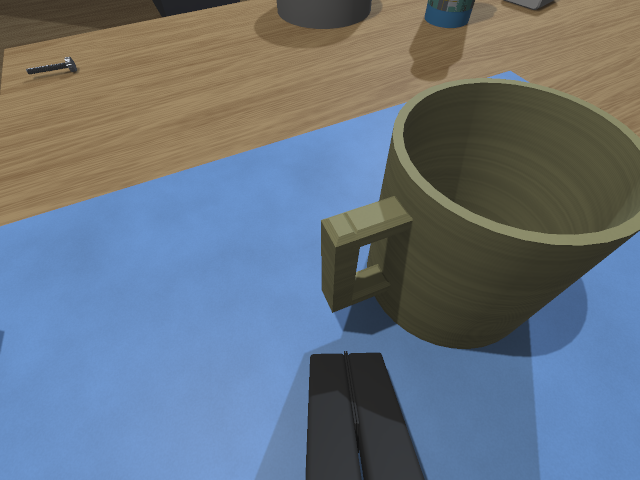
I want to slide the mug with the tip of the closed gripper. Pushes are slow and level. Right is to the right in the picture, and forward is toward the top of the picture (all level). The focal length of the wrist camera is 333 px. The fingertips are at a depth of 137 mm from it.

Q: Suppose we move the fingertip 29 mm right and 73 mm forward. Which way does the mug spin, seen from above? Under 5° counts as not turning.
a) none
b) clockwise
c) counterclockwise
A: b

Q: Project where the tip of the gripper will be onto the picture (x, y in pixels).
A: (393, 223)

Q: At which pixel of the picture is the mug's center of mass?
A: (456, 236)

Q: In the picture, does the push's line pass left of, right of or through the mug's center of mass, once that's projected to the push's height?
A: Left of it
